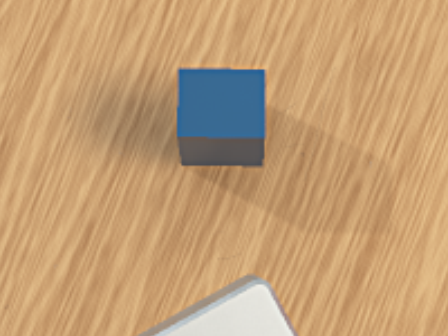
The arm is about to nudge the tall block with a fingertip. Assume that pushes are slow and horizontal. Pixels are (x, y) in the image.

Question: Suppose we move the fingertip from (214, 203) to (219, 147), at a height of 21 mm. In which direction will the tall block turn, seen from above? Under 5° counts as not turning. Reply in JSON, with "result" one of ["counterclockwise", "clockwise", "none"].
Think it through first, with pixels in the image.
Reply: In the image, it goes mostly up.
The center of mass is at (222, 118). Projected to the push's height, it's at (222, 124).
The push's line passes through the center of mass.
Pushing up, through the center of mass, slides it with almost no turn.
Answer: {"result": "none"}
